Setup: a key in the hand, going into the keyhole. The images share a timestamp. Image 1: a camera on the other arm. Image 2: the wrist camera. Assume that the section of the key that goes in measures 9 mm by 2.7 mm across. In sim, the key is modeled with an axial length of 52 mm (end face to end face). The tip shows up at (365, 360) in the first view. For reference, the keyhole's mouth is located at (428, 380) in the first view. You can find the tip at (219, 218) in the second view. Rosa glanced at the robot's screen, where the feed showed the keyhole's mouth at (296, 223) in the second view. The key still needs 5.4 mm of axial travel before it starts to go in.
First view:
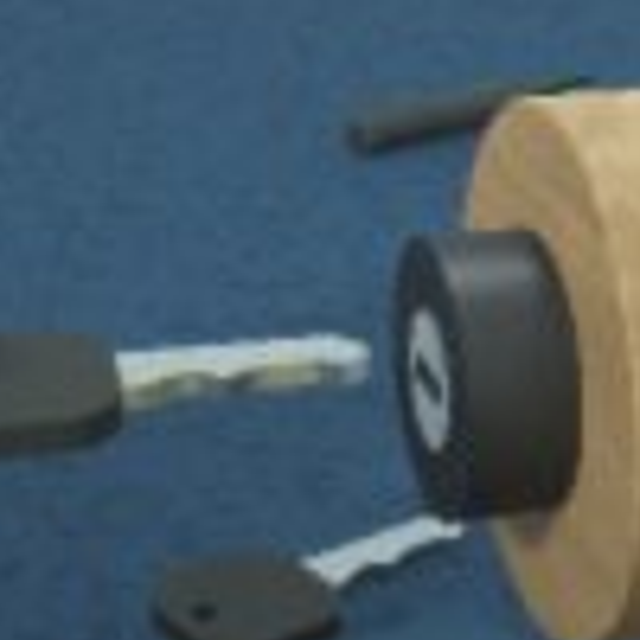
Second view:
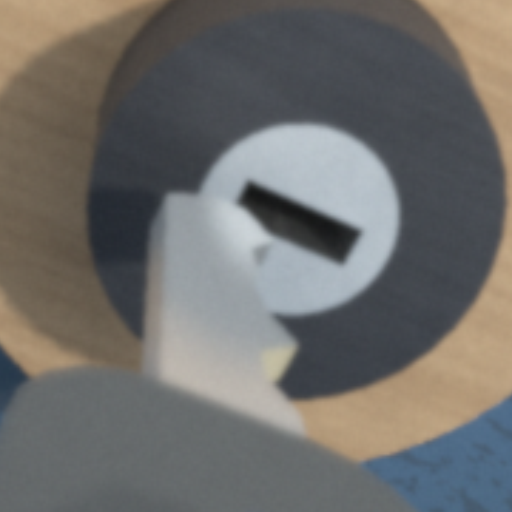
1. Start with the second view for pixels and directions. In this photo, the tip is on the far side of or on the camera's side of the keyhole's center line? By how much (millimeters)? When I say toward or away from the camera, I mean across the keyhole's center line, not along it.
camera's side, 3.5 mm

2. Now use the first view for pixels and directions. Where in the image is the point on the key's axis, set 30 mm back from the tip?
(91, 384)

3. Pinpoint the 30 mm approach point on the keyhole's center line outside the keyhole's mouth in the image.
(150, 406)

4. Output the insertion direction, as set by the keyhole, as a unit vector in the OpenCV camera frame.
[0.91, -0.06, 0.40]

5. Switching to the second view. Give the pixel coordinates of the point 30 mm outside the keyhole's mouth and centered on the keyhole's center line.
(327, 455)

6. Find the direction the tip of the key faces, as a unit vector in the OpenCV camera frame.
[-0.02, -0.62, 0.79]

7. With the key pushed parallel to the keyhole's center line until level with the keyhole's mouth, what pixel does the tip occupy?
(218, 186)

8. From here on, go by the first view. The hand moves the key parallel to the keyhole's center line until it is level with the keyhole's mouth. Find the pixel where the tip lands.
(413, 355)
